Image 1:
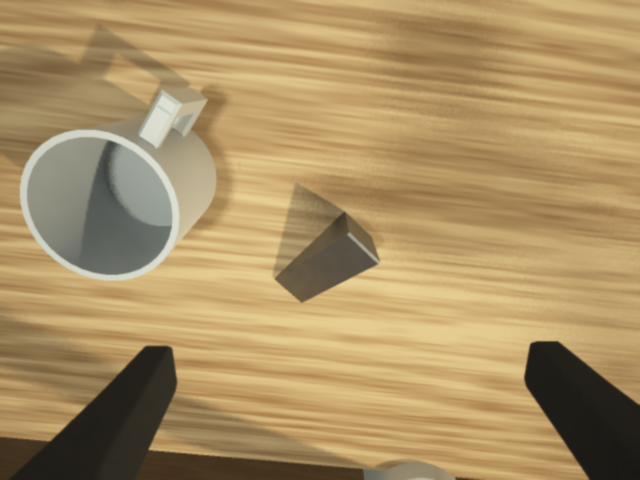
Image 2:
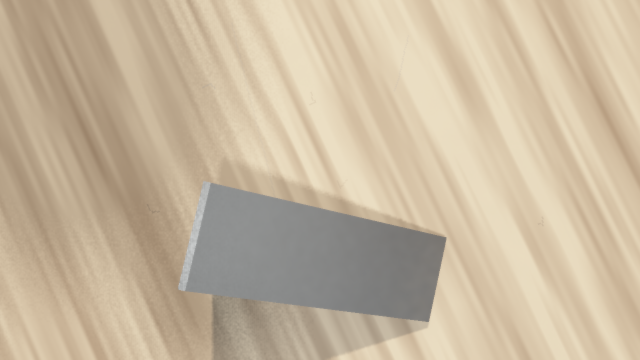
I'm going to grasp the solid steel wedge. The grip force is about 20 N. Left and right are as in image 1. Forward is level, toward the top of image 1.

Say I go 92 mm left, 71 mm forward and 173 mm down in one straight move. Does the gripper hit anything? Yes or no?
No
